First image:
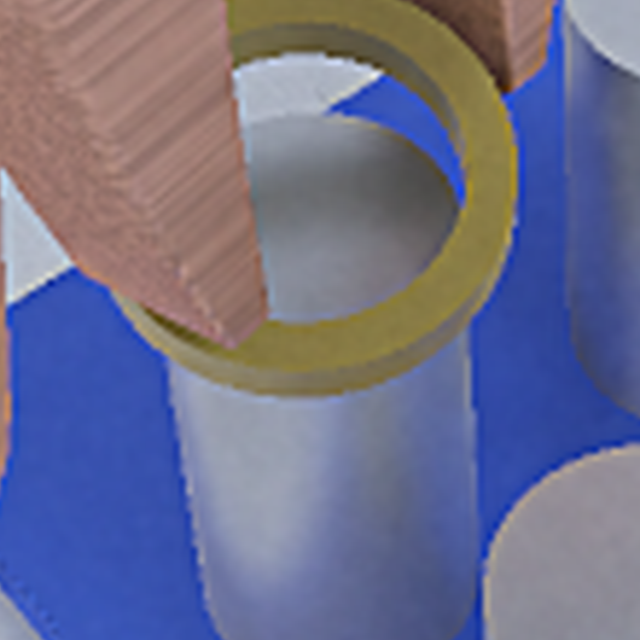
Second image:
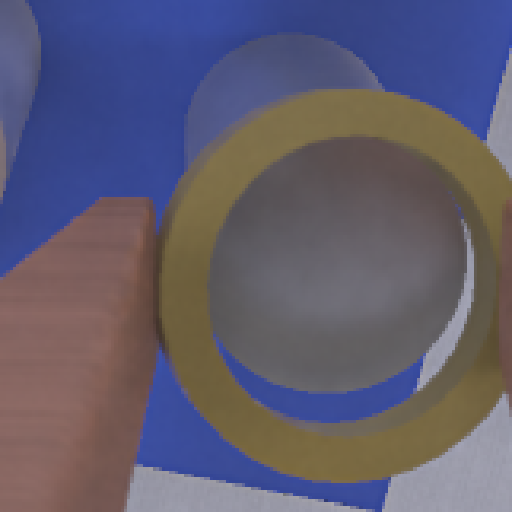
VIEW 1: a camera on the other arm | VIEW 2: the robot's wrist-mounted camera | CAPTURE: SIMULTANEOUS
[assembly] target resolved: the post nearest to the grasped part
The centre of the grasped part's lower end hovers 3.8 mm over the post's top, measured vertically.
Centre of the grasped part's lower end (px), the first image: (302, 199)
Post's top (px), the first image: (305, 232)
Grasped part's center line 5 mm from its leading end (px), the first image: (301, 168)
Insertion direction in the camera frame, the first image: [0.02, 0.71, 0.70]
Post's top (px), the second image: (332, 263)
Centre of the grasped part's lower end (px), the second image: (337, 277)
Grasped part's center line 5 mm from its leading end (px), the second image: (354, 285)
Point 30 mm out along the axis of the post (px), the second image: (382, 410)
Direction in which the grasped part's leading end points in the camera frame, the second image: [-0.27, 0.02, 0.96]
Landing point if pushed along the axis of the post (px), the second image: (332, 262)
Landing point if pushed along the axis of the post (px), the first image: (306, 233)

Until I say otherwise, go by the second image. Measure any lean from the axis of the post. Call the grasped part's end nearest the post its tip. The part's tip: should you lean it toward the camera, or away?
toward

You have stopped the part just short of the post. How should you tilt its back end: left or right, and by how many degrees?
Left, 12°

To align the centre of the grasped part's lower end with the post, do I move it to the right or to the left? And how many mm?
0.0 mm

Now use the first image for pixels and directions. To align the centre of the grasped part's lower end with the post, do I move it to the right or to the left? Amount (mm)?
Left, 0.1 mm
